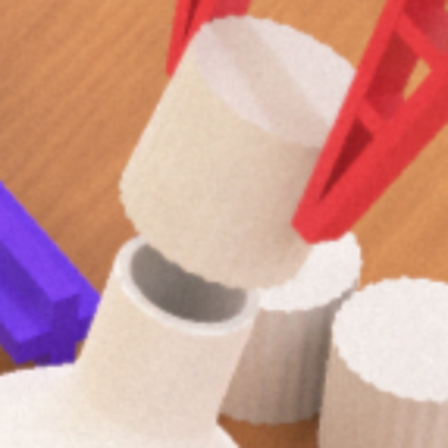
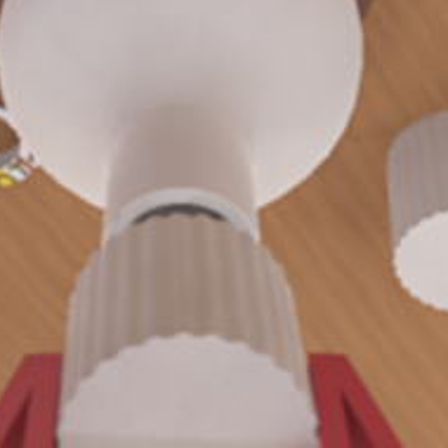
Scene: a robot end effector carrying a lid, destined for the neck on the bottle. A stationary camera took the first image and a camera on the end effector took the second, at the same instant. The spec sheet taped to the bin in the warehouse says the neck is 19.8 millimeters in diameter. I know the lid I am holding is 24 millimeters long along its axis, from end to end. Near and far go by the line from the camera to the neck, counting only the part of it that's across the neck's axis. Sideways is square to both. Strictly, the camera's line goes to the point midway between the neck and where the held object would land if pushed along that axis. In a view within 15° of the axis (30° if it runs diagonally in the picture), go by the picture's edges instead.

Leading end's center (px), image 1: (211, 220)
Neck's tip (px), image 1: (188, 280)
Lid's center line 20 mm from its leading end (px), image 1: (273, 106)
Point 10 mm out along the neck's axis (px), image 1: (210, 224)
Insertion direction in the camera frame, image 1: [-0.19, 0.80, 0.57]
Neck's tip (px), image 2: (181, 257)
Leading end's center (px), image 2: (181, 315)
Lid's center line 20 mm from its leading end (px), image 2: (186, 424)
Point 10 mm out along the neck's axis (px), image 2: (181, 311)
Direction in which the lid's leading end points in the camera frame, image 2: [-0.02, -0.24, 0.97]
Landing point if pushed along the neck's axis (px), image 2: (181, 257)
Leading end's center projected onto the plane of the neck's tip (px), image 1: (188, 280)

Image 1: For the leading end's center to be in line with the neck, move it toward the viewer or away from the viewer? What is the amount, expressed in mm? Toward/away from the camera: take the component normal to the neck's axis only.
0.0 mm

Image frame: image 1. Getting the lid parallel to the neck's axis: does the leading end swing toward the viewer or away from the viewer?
Away

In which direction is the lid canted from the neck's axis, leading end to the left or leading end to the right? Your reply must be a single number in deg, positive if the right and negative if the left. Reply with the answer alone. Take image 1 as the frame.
-5.9

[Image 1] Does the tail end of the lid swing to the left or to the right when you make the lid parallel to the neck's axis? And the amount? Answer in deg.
Left, 5.9 degrees

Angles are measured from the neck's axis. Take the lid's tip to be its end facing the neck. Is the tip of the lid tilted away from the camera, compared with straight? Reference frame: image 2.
Yes

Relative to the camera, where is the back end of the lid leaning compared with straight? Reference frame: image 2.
Toward the camera
